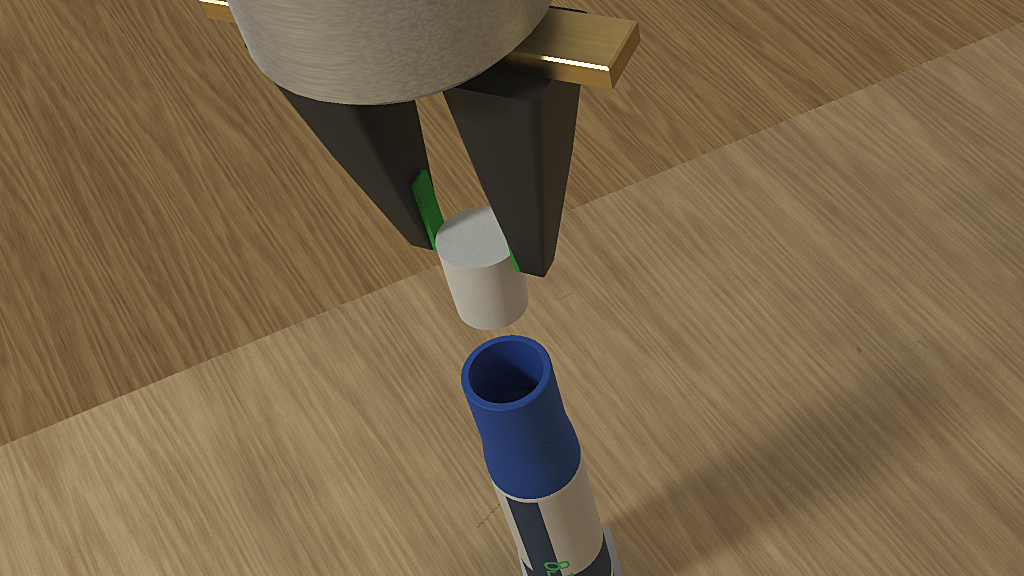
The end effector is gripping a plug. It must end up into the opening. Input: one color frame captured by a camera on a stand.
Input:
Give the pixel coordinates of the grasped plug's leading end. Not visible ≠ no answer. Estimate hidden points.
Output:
x=492, y=302
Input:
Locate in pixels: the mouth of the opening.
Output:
x=505, y=371
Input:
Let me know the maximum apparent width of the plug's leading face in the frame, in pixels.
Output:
72
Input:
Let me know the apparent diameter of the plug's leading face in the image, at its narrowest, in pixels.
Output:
53
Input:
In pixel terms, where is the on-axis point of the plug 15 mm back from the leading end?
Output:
x=484, y=264
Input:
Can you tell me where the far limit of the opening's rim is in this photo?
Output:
x=496, y=342
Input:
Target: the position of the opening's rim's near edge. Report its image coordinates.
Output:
x=515, y=401
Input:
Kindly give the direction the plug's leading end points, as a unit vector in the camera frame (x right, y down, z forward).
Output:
[0.13, 0.67, 0.73]
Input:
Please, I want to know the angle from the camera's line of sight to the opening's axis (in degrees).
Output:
37
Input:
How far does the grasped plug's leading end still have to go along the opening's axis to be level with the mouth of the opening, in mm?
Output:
29.6 mm
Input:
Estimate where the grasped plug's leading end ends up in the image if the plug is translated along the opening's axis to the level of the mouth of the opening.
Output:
x=512, y=365
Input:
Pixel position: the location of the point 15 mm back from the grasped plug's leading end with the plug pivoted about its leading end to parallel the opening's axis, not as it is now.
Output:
x=481, y=267
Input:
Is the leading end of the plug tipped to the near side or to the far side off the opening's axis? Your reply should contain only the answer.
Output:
Near side
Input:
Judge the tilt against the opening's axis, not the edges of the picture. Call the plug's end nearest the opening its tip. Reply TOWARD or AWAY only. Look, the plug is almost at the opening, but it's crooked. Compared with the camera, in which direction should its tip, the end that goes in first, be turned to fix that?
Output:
AWAY
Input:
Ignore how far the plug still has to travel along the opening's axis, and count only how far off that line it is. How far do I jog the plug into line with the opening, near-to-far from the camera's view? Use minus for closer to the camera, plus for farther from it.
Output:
-1.3 mm
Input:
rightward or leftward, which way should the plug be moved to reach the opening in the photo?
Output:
leftward
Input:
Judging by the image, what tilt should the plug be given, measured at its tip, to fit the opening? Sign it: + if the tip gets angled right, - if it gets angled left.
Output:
4°
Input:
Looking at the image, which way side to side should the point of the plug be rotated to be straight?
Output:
Right
